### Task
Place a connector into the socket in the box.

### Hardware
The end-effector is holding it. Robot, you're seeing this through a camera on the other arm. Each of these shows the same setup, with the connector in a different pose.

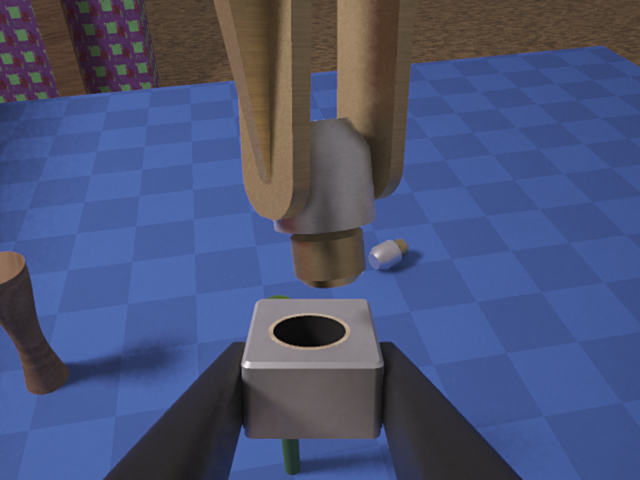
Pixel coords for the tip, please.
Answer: (331, 280)

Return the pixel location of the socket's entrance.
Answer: (309, 330)

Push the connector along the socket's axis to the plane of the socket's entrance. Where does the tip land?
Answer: (330, 327)

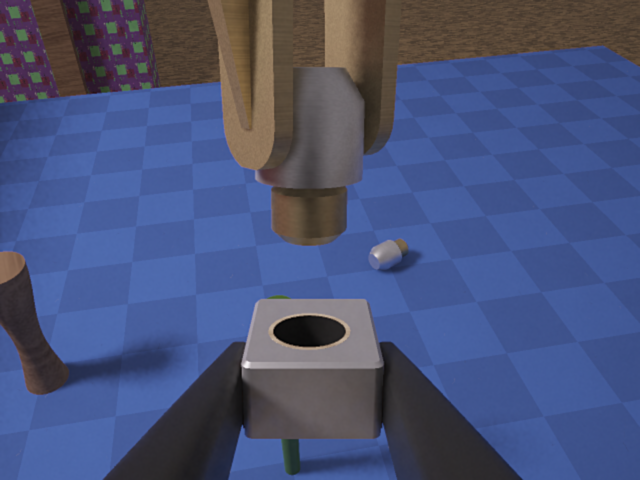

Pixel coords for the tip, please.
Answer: (309, 238)

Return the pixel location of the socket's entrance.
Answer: (309, 330)

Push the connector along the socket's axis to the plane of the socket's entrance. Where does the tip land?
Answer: (309, 330)
